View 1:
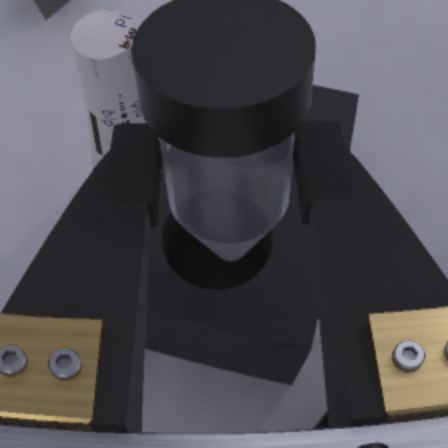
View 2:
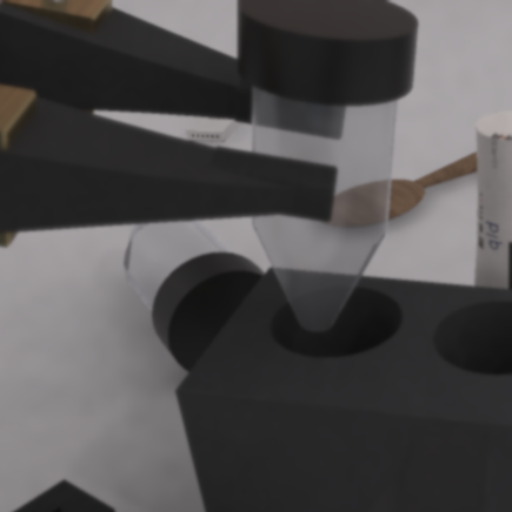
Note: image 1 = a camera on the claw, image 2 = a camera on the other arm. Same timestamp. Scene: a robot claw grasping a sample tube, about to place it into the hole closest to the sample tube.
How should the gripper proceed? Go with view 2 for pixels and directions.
Swing the sample tube's top 9 degrees to the left, pivoting on its lower end. Shift the sample tube 4.6 mm to the right and 2.9 mm further from the camera. Then push it straight in.
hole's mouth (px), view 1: x=217, y=238
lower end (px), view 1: x=230, y=249
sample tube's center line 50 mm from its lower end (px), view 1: x=226, y=115
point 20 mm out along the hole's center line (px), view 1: x=217, y=203
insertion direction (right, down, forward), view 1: [0.00, 0.63, 0.78]
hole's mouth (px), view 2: x=337, y=320
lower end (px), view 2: x=316, y=323
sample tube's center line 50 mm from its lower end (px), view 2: x=325, y=108
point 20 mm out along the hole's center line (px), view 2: x=326, y=242
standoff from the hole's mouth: 1.7 mm
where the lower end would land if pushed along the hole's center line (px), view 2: x=317, y=329
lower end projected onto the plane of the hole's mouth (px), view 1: x=230, y=252
